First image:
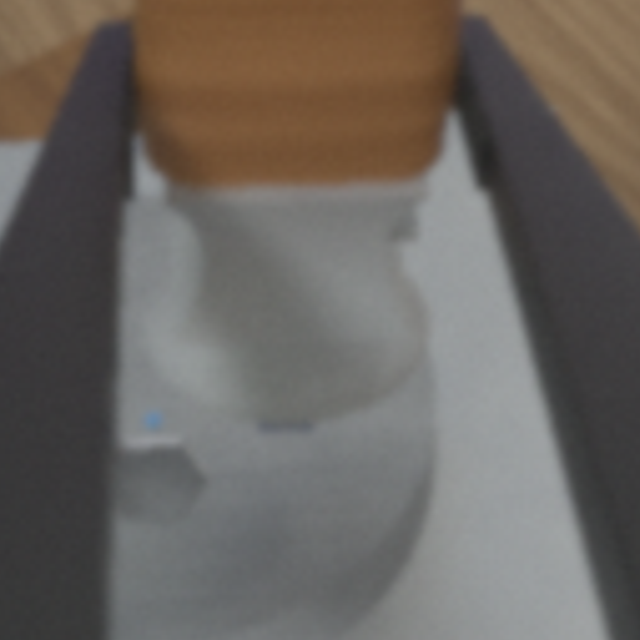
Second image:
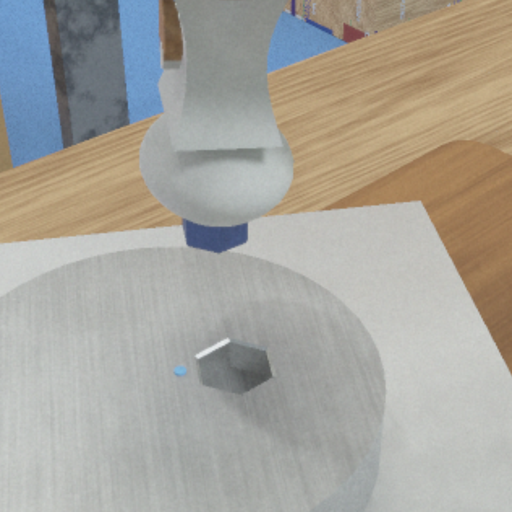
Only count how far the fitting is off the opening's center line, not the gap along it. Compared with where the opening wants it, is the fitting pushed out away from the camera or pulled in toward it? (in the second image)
Pushed out
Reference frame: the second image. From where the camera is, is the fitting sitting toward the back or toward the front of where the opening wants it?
back
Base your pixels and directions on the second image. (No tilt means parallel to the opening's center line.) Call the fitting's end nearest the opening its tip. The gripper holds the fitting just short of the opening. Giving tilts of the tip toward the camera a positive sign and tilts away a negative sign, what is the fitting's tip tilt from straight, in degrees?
+4°
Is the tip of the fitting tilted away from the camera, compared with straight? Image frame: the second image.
No
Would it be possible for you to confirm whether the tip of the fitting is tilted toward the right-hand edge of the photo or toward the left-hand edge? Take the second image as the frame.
It is tilted toward the left-hand edge.
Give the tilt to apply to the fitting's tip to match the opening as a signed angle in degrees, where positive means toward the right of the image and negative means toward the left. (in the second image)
+3°
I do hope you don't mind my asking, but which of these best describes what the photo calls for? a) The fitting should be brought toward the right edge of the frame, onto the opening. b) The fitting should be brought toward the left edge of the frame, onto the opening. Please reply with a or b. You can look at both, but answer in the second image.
a
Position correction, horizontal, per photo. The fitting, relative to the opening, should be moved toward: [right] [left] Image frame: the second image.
Right
